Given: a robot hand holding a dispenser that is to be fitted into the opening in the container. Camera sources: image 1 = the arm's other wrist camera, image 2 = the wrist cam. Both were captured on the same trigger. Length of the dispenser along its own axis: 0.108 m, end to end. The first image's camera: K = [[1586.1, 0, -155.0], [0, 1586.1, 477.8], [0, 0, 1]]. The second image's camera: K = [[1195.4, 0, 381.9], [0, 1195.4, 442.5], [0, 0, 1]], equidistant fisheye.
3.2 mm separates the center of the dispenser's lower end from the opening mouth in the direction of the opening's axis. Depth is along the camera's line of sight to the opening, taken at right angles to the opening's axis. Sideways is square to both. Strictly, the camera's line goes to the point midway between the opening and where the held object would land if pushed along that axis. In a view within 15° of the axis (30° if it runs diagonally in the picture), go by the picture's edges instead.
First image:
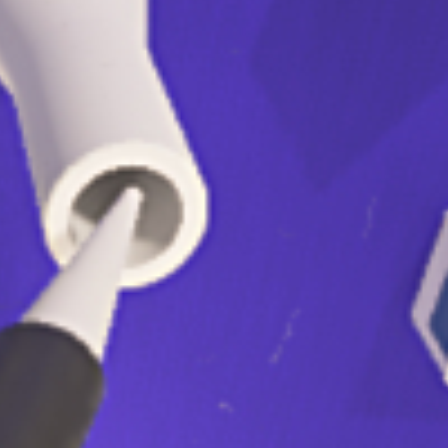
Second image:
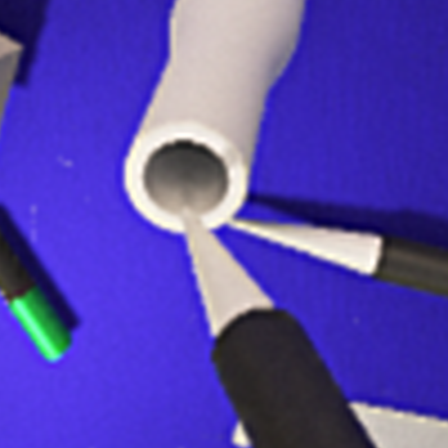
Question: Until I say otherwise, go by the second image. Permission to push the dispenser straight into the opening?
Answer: Not yet. Tilt the dispenser's tail end 19.4° to the left and 7.9° further from the camera, pivoting on its tip. Shift the dispenser 2 mm to the left and 4 mm nearer to the camera. Then guide it straight in.
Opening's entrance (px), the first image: (125, 218)
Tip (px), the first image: (132, 196)
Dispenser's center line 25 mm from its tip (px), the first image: (83, 294)
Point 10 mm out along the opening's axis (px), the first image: (138, 256)
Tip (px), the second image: (186, 213)
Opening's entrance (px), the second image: (185, 179)
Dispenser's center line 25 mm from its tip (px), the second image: (225, 286)
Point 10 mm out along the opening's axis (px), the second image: (176, 207)
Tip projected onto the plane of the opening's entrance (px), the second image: (189, 204)
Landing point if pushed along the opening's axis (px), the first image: (128, 184)
